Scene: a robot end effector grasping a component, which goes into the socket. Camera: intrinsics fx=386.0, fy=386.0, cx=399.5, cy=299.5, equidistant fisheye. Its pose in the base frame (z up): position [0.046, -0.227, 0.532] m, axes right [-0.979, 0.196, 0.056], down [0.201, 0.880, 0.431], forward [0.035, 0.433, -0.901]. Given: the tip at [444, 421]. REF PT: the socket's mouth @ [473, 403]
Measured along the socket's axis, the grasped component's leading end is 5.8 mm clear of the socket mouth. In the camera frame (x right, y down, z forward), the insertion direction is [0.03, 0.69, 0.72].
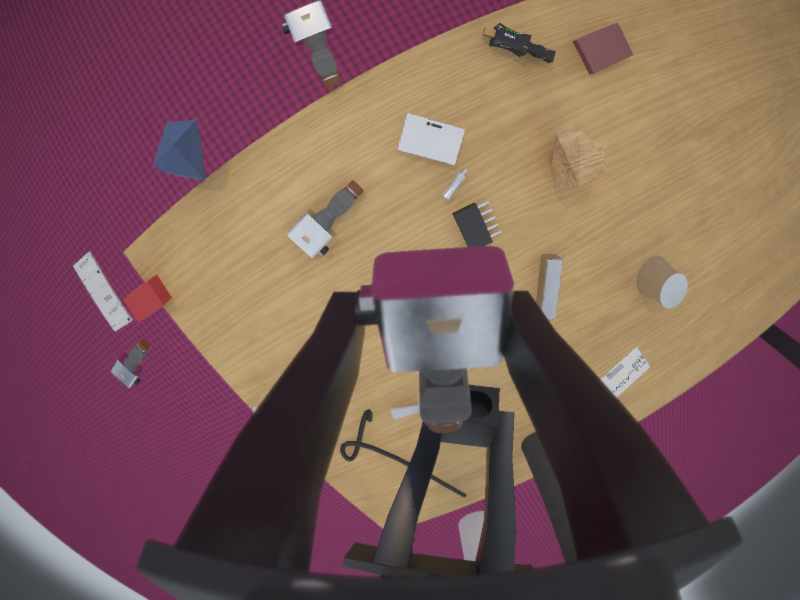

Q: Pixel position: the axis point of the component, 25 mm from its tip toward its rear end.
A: [444, 386]
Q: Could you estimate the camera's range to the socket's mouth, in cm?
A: 16.6 cm
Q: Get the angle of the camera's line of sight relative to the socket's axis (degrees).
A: 30
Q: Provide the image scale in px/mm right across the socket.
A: 2.3
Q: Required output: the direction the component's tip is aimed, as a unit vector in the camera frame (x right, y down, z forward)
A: [0.10, 0.72, 0.69]
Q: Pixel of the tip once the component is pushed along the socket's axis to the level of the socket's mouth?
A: [443, 427]
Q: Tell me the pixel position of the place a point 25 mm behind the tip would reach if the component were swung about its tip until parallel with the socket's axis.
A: [449, 389]
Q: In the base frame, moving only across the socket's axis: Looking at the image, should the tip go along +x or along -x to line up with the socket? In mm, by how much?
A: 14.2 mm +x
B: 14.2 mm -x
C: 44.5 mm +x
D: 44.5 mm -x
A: B
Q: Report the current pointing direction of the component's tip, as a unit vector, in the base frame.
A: [0.07, 0.95, -0.30]
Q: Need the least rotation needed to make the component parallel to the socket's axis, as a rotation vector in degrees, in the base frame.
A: [-3, -1, -4]
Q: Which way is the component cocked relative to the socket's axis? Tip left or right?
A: right
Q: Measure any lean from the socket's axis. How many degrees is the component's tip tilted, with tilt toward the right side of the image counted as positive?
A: 4°
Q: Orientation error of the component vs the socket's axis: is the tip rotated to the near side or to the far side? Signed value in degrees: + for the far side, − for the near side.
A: -1
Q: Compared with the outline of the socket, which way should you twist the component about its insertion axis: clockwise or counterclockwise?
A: Twist it clockwise.
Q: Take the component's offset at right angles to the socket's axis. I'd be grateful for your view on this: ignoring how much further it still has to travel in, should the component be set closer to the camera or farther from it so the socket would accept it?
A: farther
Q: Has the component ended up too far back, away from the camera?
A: No
